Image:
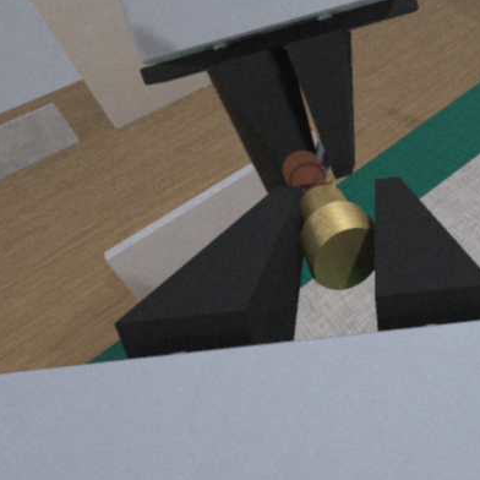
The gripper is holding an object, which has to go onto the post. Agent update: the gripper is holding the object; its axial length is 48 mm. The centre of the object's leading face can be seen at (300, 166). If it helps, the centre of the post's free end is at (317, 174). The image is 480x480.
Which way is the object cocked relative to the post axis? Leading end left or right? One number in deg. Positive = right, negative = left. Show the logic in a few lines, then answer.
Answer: Leading end at (300, 166)
30 mm back along its center line: (326, 216)
If it were straight, that would be at (281, 220)
The difference has a component of 42.4 px right
At about 4.14 px/mm, that's 42.4 / 4.14 = 10.2 mm
Its tail end leans asin(10.2 / 30) = 20° that way, so its leading end points left
Final answer: -20
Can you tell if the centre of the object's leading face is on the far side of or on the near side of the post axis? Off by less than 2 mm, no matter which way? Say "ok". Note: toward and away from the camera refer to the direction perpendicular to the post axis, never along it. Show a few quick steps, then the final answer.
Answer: Leading end at (300, 166), post at (317, 174)
Gap along the axis ≈ 8.7 mm
Pushed straight on, it lands at (304, 155)
Its miss has a component of 15.3 px to the near side
Scale that way ≈ 2.81 px/mm
Offset = 15.3 / 2.81 = 5.4 mm
Final answer: near side
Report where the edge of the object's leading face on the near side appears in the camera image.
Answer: (304, 150)
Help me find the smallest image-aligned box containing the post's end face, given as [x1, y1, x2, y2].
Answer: [307, 165, 327, 183]
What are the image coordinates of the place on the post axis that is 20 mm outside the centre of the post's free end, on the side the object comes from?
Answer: (309, 205)
